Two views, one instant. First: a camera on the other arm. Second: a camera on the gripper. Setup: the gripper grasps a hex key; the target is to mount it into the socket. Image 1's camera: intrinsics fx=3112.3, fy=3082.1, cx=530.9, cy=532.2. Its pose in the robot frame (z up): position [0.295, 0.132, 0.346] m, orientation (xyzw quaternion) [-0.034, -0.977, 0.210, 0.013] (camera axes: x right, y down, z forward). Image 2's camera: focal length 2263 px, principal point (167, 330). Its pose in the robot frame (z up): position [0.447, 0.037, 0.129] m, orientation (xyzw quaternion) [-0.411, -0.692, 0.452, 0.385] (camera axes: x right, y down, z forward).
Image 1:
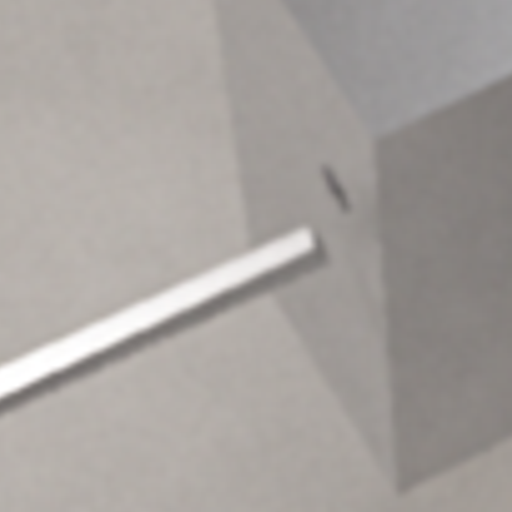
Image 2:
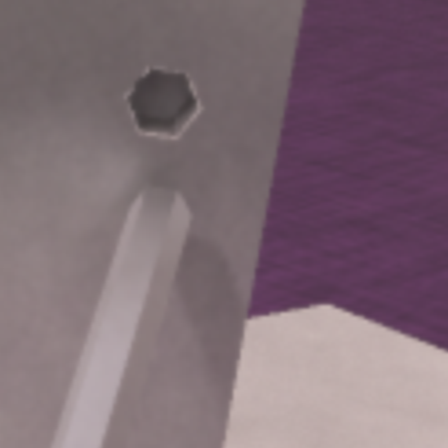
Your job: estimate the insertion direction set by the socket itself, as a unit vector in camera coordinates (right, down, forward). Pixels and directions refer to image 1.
[0.87, -0.45, 0.21]

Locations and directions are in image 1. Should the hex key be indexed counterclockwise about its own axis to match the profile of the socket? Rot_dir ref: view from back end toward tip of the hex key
No

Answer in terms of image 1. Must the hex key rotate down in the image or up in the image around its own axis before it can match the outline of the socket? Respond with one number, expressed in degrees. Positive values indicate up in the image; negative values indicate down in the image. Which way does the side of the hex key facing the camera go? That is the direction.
-6

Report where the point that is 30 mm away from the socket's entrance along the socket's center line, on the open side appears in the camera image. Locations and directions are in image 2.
(200, 215)

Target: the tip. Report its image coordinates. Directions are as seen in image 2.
(161, 209)

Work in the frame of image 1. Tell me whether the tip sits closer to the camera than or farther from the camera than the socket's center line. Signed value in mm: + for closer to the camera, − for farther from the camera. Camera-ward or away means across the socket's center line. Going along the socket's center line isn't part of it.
-5.7

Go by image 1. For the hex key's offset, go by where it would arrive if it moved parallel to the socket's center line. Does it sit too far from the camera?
Yes.

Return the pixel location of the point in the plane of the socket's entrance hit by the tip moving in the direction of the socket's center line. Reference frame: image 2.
(159, 199)

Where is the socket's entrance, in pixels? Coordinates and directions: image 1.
(336, 189)

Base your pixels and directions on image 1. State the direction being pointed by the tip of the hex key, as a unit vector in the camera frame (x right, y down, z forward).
[0.90, -0.41, -0.13]

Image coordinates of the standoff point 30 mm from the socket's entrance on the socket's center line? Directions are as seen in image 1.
(44, 331)

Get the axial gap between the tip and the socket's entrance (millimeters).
2.6

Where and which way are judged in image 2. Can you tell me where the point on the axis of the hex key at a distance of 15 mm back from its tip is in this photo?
(125, 327)

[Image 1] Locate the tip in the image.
(319, 245)

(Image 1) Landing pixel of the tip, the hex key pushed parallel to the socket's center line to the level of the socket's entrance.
(343, 233)

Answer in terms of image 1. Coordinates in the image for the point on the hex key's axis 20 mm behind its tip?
(131, 333)

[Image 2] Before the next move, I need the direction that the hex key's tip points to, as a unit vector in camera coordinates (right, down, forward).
[0.15, -0.55, 0.82]

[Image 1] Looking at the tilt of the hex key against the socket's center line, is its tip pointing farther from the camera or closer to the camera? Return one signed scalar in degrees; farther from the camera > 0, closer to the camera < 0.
-20

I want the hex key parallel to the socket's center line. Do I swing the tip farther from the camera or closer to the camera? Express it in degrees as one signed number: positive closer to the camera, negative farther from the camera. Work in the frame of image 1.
-20

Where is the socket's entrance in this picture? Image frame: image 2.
(163, 103)

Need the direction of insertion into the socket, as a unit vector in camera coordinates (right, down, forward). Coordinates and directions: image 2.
[-0.07, -0.31, 0.95]

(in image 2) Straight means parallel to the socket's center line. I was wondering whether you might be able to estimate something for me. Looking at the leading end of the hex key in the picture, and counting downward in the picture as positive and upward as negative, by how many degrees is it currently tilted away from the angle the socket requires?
-16°

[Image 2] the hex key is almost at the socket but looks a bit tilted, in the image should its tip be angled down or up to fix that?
its tip should be angled down.
